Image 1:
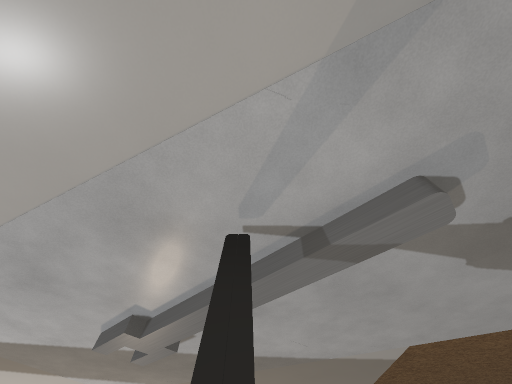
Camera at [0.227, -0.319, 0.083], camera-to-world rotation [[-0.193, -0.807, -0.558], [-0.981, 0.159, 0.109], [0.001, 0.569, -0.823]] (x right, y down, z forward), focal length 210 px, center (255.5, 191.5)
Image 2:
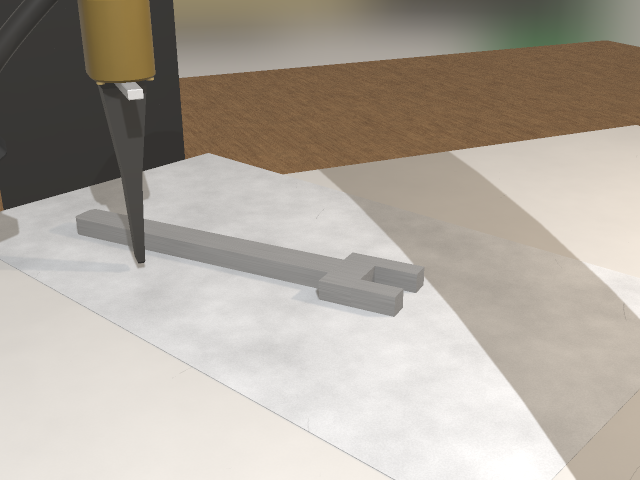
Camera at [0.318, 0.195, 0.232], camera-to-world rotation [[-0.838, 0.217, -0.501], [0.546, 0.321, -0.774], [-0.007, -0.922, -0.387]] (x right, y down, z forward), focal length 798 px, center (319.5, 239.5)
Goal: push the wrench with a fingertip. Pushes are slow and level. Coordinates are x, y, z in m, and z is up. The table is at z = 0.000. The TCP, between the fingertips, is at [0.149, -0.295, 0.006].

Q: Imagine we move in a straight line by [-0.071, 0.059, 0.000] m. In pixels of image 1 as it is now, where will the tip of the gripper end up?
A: [184, 313]

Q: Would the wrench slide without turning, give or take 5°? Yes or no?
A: Yes
